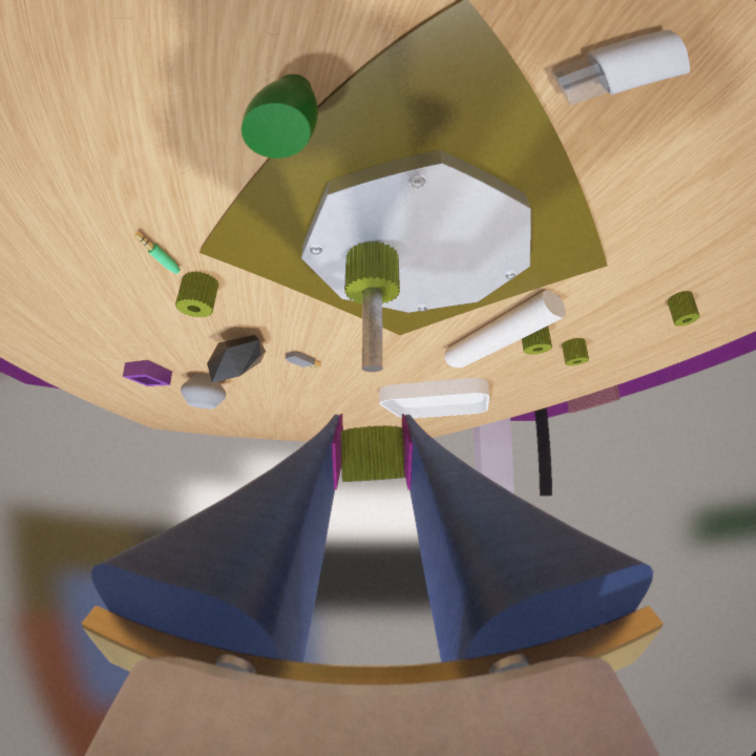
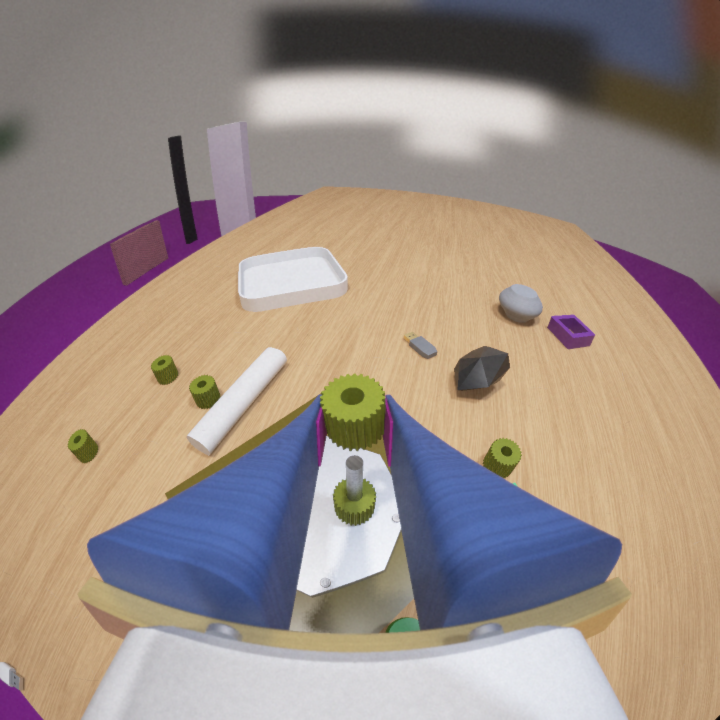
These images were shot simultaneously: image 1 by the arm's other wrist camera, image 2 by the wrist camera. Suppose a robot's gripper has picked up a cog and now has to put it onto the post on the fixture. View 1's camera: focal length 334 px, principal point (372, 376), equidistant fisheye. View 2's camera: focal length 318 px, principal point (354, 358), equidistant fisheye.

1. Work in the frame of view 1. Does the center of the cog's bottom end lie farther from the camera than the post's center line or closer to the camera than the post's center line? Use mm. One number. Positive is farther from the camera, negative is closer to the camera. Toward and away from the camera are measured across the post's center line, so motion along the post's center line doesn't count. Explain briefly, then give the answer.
View 1: leading end at (370, 430), post at (372, 369)
View 2: leading end at (355, 426), post at (354, 462)
Let g be the gap along the axis, d the offset away from view 1's camera, and s the offset to the right in view 1
s ≈ -0.5 mm
In view 1 it looks 24.3 mm out along the axis: 0.95 g + 0.3 d = 24.3
In view 2 it looks 15.1 mm out along the axis: 0.52 g + 0.85 d = 15.1
Solving: g = 24.8 mm, d = 2.6 mm
Answer: 2.6
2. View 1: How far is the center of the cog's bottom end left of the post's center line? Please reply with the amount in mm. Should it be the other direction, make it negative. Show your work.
Leading end at (370, 430), post at (372, 369)
Gap along the axis ≈ 24.6 mm
Pushed straight on, it lands at (371, 371)
Its miss has a component of 1.3 px left
Scale that way ≈ 2.46 px/mm
Offset = 1.3 / 2.46 = 0.5 mm
Answer: 0.5
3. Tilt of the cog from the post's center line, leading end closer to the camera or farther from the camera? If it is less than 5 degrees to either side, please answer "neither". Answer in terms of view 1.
neither
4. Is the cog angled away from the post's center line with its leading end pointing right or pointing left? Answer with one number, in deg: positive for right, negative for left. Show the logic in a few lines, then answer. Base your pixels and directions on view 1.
Leading end at (370, 430)
10 mm back along its center line: (372, 456)
If it were straight, that would be at (370, 456)
The difference has a component of 1.8 px right
At about 2.57 px/mm, that's 1.8 / 2.57 = 0.7 mm
Its back end leans asin(0.7 / 10) = 4° that way, so its leading end points left
Answer: -4
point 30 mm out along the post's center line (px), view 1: (372, 443)
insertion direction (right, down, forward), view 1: [0.00, -0.96, 0.28]
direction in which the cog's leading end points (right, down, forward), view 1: [-0.07, -0.95, 0.30]
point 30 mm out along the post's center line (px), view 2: (354, 424)
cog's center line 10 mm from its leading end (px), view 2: (354, 411)
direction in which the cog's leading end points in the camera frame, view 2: [0.07, 0.75, 0.65]
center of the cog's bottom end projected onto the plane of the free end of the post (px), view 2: (355, 457)
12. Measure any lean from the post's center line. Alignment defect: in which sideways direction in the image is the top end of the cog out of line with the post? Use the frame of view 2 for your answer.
Left
